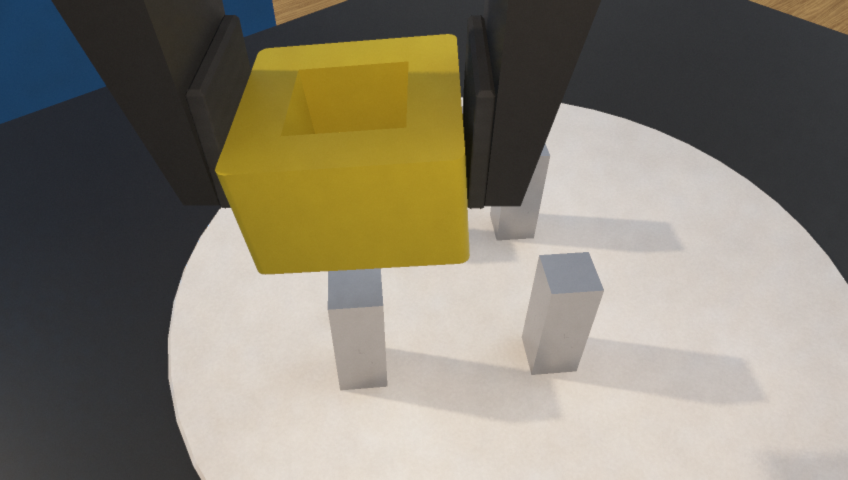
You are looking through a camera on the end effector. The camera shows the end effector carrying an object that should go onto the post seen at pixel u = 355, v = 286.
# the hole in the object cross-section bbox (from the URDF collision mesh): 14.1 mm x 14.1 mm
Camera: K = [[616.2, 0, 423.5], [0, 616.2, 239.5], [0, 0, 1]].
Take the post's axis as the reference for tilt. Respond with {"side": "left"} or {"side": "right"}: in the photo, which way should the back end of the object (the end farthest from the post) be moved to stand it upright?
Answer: {"side": "right"}
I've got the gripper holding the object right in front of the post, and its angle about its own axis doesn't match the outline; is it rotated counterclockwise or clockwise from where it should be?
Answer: It's rotated 5.8° clockwise from where it should be.
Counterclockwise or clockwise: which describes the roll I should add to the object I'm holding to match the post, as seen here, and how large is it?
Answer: Counterclockwise, 5.8°.
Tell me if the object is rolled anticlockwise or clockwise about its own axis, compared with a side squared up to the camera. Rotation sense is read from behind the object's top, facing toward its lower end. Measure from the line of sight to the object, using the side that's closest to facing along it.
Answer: Clockwise
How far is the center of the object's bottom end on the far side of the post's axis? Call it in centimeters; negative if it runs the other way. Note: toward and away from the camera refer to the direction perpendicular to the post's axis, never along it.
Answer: -1.5
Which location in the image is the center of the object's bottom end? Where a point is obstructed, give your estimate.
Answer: [368, 198]
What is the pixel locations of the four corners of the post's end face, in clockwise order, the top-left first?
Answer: [328, 268], [380, 265], [383, 305], [327, 309]
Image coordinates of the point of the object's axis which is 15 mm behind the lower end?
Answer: [350, 105]
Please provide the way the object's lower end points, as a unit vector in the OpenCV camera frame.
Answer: [0.08, 0.69, 0.72]
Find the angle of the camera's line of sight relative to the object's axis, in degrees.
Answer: 48.9°
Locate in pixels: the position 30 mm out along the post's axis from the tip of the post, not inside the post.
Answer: [342, 165]
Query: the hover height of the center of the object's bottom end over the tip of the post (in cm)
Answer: 3.6 cm
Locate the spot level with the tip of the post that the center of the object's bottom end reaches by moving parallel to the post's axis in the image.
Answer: [378, 349]
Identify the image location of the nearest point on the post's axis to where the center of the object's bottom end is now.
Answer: [339, 135]
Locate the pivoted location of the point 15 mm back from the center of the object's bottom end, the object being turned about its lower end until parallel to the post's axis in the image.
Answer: [362, 104]
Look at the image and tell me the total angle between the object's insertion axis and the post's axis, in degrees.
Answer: 5.7°
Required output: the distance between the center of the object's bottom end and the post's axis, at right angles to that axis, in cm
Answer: 1.6 cm
